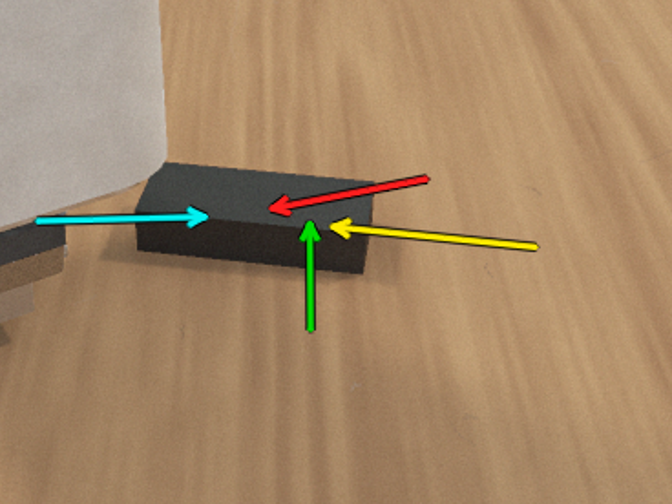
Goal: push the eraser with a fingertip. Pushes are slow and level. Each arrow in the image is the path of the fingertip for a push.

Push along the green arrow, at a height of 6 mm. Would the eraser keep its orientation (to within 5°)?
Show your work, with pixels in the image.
The push goes from [310, 329] to [309, 224].
In the image, it goes mostly up.
The center of mass is at [256, 216].
The push's line passes right of the center of mass.
Pushing up, right of the center of mass, turns it counterclockwise.
Answer: No
